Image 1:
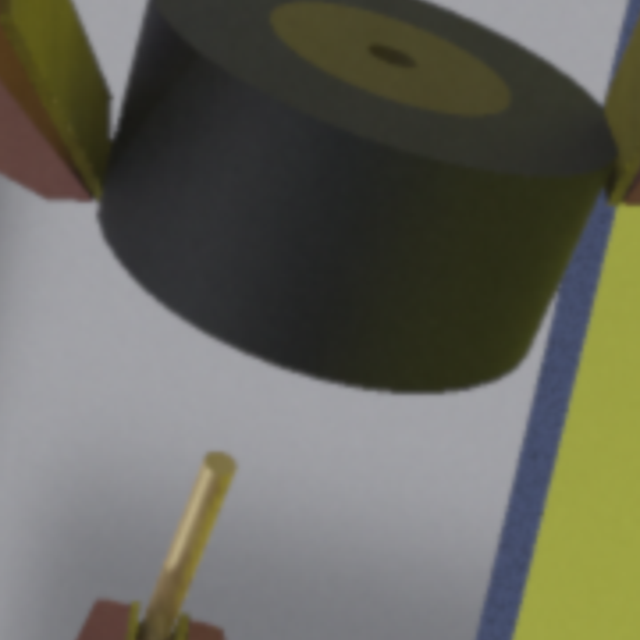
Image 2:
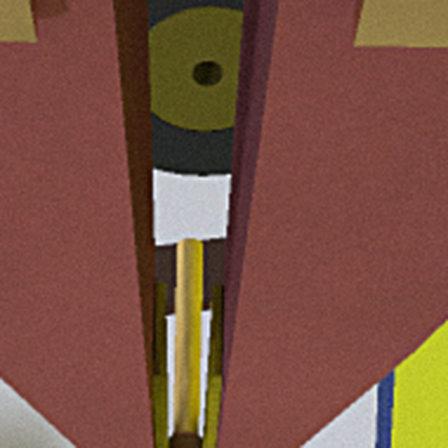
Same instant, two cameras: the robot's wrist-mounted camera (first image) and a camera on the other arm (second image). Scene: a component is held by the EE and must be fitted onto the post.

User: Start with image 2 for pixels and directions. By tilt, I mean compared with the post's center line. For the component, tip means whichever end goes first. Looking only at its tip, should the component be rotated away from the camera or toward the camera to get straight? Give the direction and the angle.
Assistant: Away from the camera, 7°

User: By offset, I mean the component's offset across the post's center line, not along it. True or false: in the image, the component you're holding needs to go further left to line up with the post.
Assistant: True

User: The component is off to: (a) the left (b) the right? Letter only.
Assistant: b
